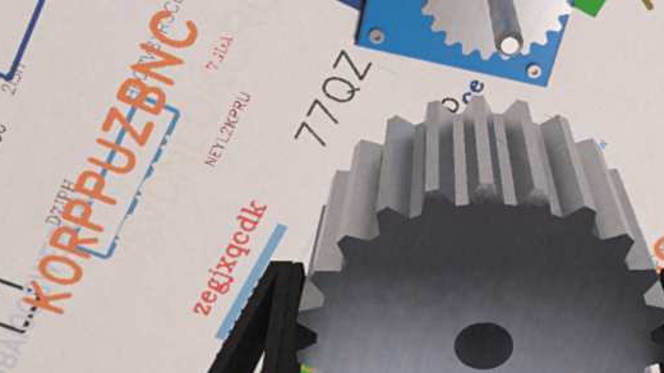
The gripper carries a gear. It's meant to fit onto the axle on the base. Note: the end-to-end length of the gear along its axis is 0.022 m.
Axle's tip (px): (509, 45)
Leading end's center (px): (475, 236)
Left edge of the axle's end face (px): (501, 46)
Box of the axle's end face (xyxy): [501, 37, 518, 53]
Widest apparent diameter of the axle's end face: 17 px
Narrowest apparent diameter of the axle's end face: 15 px
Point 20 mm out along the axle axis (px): (517, 82)
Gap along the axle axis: 78 mm
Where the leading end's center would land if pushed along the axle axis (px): (461, 35)

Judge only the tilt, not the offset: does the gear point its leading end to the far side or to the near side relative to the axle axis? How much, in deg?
0°

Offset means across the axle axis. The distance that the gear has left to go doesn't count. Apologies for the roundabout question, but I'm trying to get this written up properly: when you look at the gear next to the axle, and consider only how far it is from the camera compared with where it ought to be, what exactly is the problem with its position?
It's too close to the camera

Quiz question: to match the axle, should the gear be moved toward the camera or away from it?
Away from it

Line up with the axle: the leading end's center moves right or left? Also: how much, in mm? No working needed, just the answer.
11 mm right
